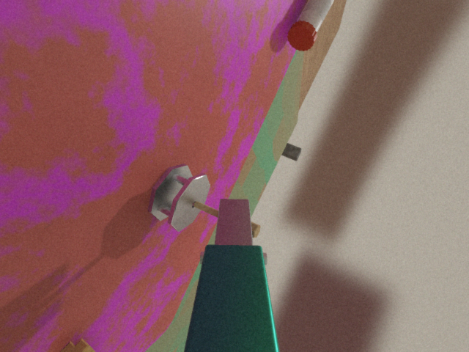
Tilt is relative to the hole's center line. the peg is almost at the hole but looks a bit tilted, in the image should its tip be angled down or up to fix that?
its tip should be angled up.
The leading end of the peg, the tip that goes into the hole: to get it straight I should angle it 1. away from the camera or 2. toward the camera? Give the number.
2
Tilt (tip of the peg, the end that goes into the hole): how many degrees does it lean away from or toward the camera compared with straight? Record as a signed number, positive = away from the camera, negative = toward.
13°
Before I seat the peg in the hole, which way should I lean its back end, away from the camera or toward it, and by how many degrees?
Away from the camera, by 13 degrees.
